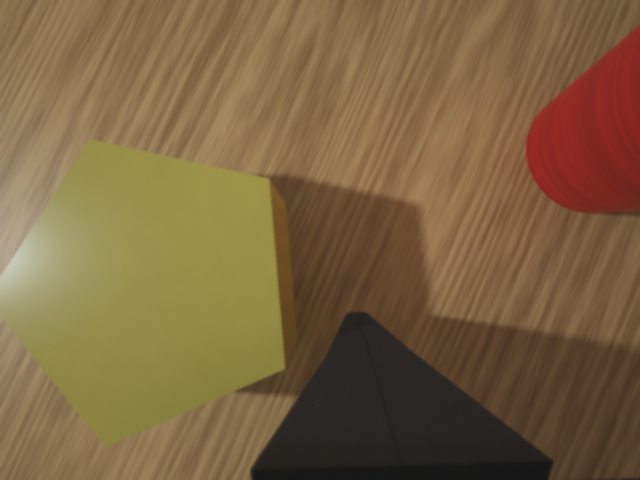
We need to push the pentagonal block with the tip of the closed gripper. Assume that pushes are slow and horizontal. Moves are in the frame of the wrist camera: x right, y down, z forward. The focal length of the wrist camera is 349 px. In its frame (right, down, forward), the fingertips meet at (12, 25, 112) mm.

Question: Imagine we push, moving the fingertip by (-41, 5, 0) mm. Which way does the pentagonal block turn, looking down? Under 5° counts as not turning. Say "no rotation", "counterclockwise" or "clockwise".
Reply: clockwise
